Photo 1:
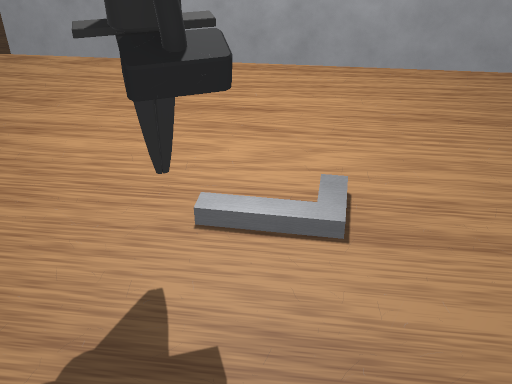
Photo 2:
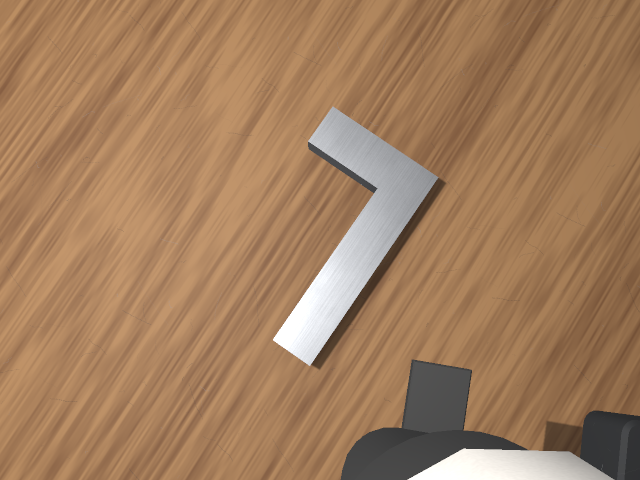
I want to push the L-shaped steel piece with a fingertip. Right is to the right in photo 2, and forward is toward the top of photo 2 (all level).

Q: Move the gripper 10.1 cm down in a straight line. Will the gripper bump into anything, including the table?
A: Yes.
